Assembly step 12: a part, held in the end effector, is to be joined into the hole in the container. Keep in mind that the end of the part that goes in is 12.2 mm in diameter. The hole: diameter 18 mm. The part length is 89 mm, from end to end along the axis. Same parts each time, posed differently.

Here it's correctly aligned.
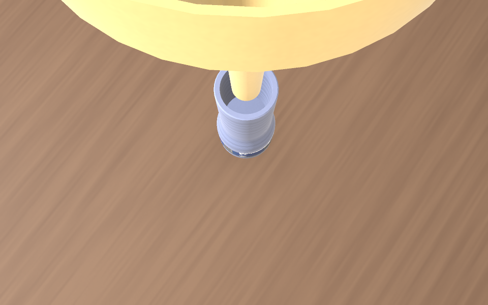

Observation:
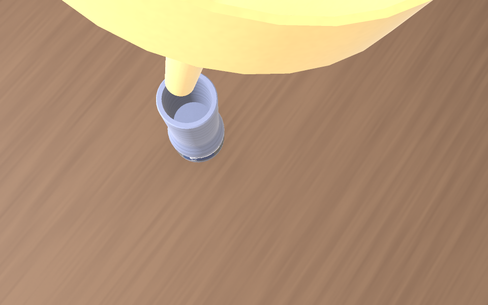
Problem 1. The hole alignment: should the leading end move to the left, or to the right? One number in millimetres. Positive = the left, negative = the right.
-0.6
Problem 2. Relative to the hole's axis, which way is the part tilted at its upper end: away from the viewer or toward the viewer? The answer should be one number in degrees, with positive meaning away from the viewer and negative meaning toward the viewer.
-4
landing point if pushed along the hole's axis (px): [183, 93]
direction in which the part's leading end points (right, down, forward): [-0.25, 0.16, 0.95]
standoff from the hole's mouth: 11.4 mm
